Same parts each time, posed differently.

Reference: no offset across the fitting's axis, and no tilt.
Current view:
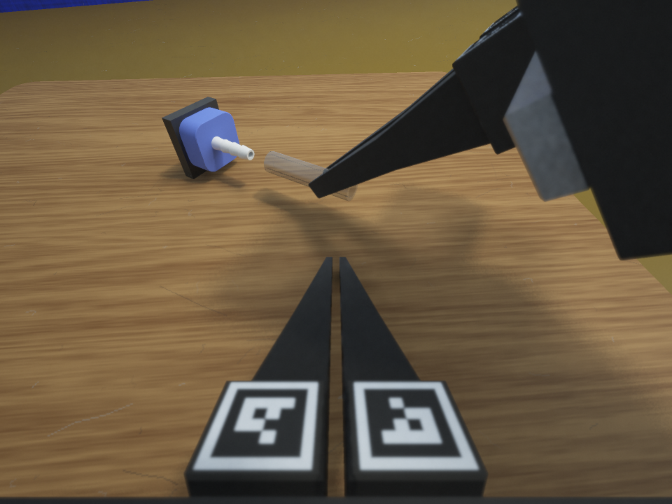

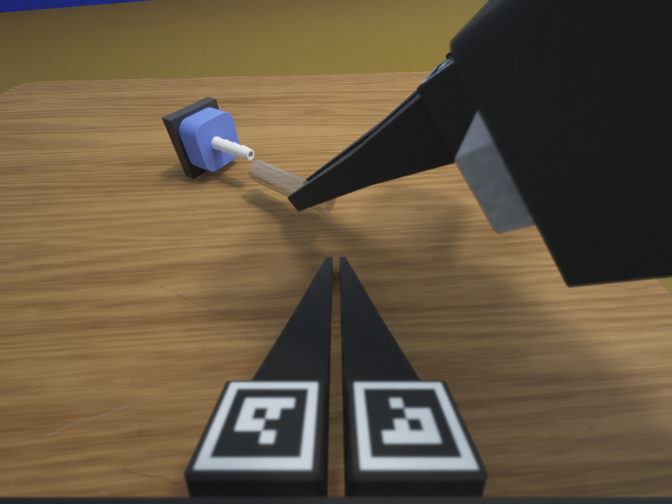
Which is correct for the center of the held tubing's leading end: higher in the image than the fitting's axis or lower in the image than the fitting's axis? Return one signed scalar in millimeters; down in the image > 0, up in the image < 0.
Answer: 6.9
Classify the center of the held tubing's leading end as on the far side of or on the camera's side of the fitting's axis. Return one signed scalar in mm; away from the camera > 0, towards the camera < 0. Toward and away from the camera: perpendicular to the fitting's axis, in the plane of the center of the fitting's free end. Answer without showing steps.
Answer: -0.6
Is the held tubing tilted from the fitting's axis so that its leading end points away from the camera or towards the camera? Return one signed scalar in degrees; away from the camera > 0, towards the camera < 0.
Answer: 4
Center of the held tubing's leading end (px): [256, 170]
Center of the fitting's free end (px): [250, 154]

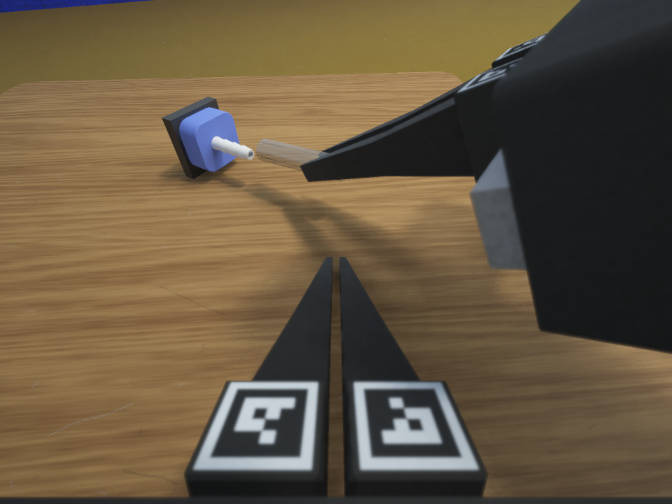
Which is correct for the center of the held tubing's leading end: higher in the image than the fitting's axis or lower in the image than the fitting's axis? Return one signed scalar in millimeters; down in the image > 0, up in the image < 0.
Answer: -4.7
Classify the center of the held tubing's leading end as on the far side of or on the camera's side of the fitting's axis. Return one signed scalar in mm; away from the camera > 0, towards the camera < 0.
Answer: -0.3
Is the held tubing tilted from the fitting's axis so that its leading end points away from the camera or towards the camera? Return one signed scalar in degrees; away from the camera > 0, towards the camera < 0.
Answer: 3
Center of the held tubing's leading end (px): [263, 149]
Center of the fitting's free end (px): [250, 154]

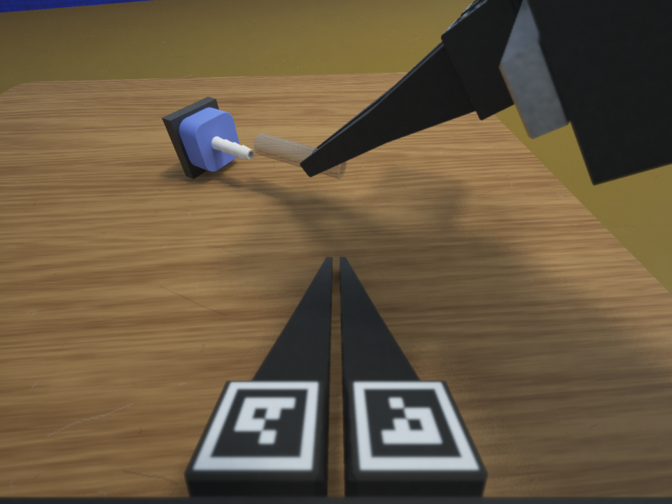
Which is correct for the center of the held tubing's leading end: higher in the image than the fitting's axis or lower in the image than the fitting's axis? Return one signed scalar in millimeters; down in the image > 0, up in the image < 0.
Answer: -7.3
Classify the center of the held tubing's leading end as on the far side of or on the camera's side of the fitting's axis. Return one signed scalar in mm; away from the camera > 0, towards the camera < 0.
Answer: 1.3
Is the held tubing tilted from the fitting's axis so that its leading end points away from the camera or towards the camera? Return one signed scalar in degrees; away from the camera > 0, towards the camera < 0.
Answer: -5
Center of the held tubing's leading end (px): [259, 143]
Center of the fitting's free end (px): [250, 154]

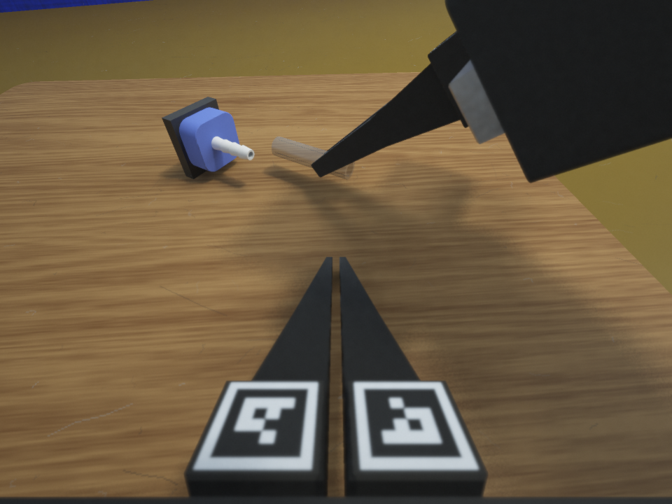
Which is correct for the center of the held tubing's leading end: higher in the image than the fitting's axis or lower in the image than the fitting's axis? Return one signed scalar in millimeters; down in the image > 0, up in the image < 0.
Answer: -9.4
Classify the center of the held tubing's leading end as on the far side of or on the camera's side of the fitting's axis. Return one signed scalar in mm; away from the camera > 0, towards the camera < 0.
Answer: 20.3
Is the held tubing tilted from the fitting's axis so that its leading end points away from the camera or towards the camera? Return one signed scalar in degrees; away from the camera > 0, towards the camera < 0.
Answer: 0
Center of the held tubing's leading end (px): [277, 146]
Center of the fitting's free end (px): [250, 154]

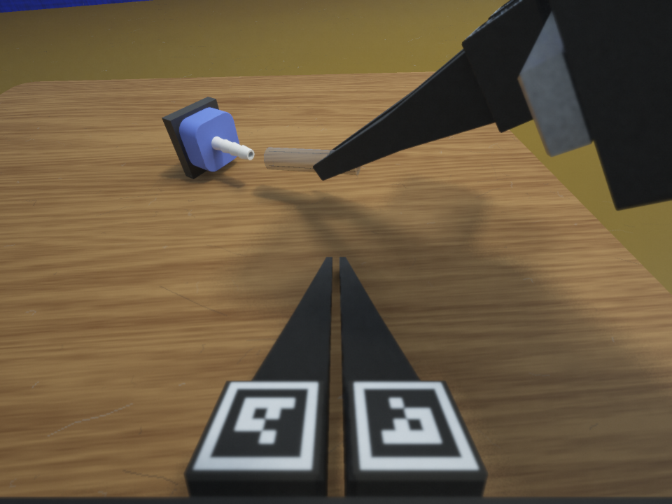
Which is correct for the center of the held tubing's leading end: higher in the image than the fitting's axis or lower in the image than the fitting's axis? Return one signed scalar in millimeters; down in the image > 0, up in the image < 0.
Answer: -1.4
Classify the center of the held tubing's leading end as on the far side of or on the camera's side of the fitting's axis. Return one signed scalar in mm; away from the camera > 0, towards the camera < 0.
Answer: 1.1
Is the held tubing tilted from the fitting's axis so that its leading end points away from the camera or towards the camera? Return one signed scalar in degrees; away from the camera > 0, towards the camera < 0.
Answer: -5
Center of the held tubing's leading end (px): [269, 158]
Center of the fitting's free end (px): [250, 154]

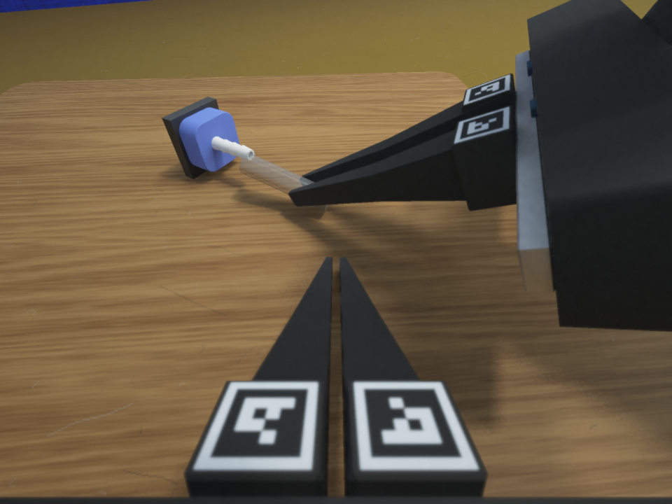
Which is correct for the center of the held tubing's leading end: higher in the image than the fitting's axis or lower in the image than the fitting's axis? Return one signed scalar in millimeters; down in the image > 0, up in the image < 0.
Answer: 5.1
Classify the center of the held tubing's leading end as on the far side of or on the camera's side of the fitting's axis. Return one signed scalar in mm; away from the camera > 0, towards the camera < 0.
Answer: -5.8
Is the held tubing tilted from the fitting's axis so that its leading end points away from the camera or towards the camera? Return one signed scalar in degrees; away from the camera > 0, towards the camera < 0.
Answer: -16
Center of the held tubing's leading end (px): [244, 162]
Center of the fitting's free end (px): [250, 154]

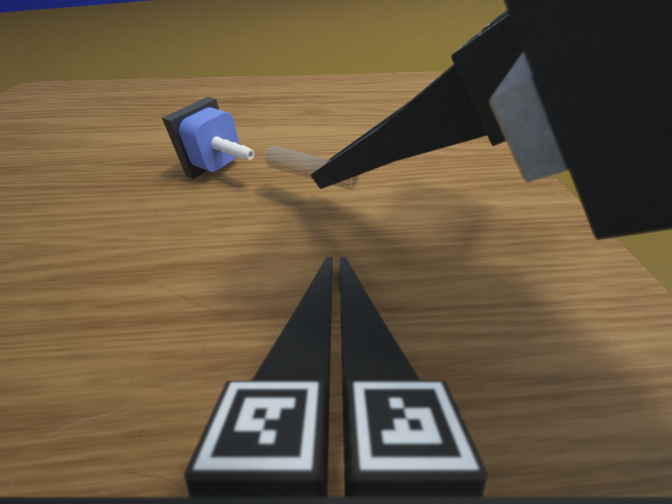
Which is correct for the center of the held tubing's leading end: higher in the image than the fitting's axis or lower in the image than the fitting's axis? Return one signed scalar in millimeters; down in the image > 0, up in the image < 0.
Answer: -2.9
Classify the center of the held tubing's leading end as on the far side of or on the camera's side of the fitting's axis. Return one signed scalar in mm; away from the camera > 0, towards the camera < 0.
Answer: 2.4
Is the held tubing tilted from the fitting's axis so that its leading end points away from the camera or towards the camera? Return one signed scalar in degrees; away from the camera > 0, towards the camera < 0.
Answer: -1
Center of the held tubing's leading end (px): [271, 156]
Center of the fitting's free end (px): [250, 154]
